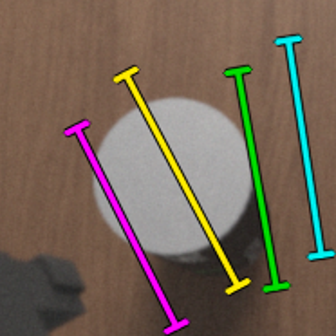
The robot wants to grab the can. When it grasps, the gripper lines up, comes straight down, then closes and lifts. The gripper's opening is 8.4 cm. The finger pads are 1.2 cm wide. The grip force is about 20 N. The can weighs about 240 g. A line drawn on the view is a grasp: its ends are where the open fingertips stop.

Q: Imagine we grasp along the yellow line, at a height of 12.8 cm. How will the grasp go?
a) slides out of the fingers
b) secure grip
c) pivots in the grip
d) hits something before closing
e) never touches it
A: b
